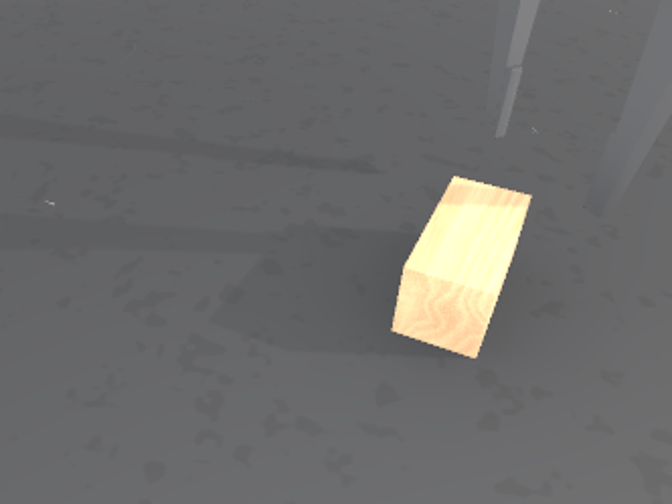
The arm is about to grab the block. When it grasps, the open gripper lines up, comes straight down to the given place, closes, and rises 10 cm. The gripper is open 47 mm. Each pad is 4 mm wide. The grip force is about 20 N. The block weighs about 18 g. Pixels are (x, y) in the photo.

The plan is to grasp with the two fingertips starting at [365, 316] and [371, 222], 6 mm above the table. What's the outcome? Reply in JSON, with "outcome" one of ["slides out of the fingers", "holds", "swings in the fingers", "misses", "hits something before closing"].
{"outcome": "misses"}
